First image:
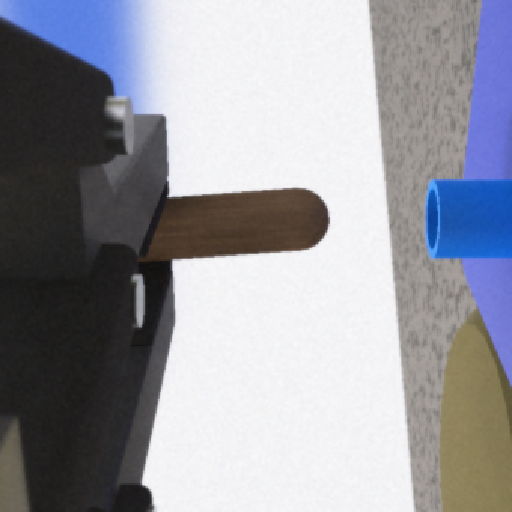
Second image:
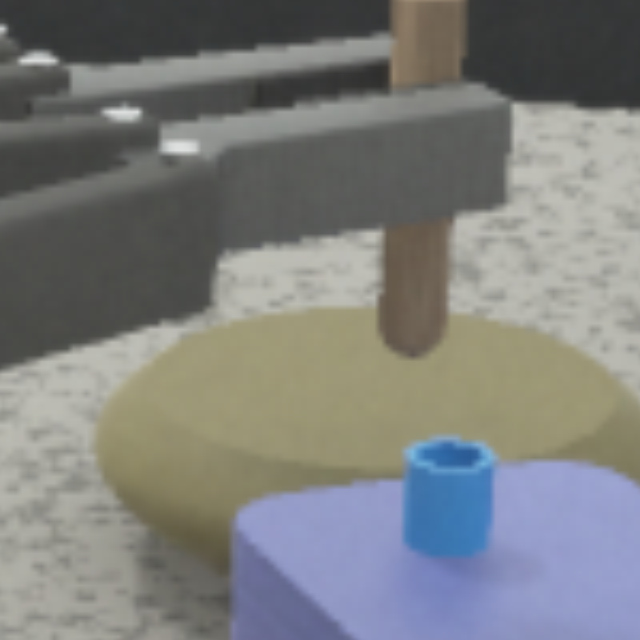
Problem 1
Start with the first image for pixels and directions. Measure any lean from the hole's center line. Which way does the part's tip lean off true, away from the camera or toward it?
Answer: Toward
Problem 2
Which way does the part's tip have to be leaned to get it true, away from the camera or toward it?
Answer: Away
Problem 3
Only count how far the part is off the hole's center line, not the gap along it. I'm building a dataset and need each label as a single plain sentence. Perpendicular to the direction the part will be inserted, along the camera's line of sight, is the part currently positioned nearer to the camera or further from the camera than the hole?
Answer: It is positioned nearer to the camera.
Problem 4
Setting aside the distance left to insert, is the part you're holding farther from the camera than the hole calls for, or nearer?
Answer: Nearer
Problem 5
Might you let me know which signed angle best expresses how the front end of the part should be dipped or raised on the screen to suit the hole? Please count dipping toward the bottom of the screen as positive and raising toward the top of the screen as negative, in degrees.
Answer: +4°
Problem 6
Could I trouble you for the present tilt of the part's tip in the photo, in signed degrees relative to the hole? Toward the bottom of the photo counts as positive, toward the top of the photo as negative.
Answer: -4°
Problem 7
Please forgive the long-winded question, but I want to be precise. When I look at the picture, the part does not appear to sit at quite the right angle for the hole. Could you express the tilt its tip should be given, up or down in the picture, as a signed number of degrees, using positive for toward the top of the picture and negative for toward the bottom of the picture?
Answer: -4°
